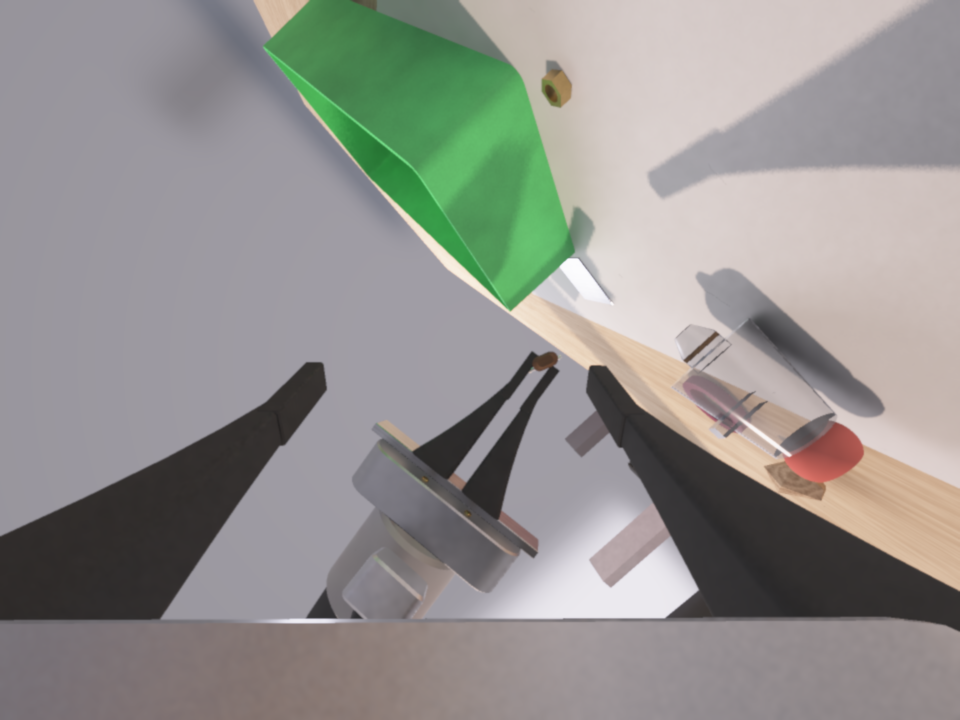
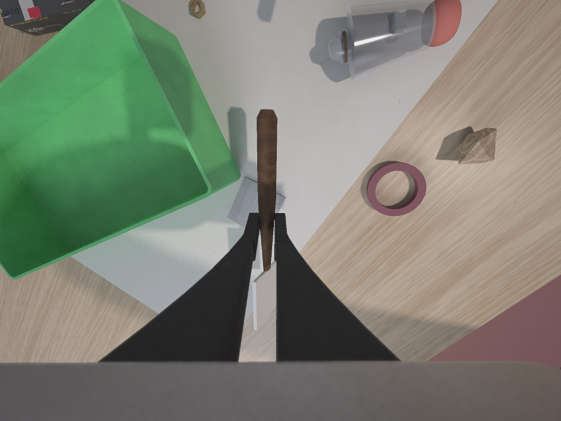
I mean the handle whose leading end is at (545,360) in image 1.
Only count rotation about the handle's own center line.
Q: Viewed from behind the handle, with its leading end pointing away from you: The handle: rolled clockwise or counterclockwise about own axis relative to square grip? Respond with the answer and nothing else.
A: Counterclockwise

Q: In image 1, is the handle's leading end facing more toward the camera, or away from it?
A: Toward
